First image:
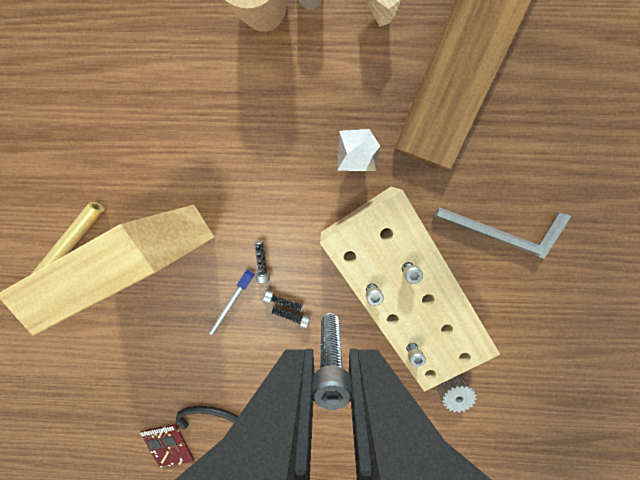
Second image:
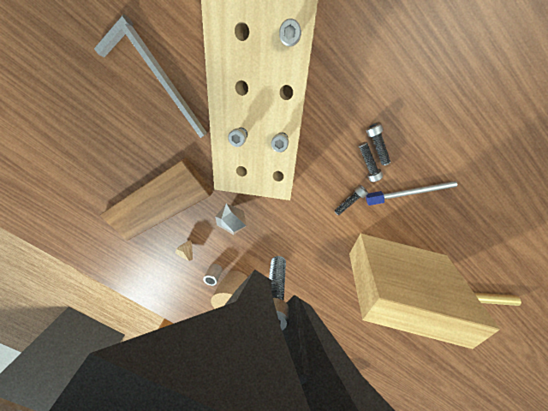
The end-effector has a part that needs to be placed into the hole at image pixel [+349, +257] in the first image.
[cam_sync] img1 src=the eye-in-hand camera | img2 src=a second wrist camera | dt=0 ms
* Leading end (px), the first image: [330, 320]
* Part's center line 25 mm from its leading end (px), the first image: [331, 388]
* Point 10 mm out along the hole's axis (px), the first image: [351, 263]
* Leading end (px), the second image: [278, 261]
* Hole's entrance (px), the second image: [278, 176]
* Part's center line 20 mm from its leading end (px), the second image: [274, 302]
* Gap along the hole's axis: 65.1 mm
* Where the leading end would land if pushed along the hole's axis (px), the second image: [291, 188]
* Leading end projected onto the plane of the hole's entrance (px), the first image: [329, 255]

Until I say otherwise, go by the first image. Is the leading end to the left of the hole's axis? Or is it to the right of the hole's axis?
Left

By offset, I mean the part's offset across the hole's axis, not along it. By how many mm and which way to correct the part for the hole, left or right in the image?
11.4 mm right

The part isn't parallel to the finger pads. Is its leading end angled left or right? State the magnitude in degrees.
Left, 1 degree

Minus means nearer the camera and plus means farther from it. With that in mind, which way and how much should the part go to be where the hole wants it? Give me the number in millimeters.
+2.3 mm

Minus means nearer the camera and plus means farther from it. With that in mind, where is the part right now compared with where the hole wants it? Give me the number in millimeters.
-2.3 mm

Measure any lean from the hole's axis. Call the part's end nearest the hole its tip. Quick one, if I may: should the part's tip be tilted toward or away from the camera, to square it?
Away

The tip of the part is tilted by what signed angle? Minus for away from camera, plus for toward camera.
+7°

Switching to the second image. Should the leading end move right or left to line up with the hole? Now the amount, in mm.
Left, 9.9 mm

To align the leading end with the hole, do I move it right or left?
Left
